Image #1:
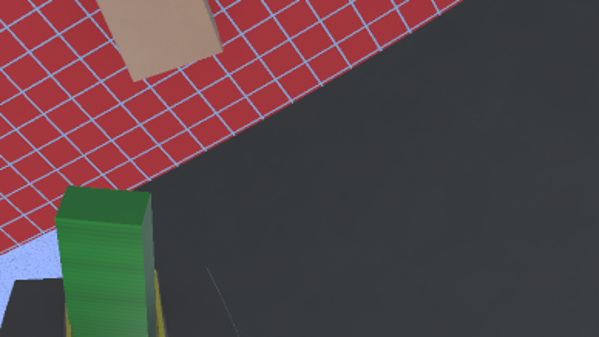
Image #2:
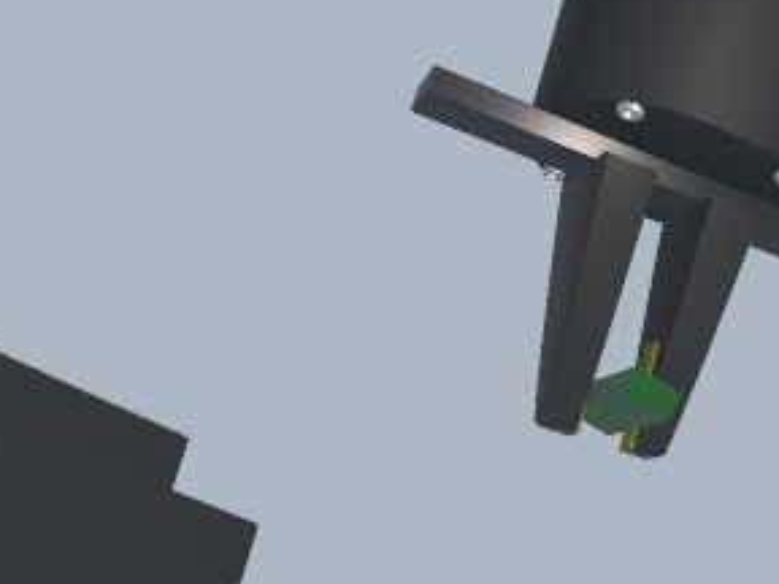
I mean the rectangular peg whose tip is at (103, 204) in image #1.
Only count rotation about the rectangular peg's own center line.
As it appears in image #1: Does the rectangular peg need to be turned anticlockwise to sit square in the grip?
Yes
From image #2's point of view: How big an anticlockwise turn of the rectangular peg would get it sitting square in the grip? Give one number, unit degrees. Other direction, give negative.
15
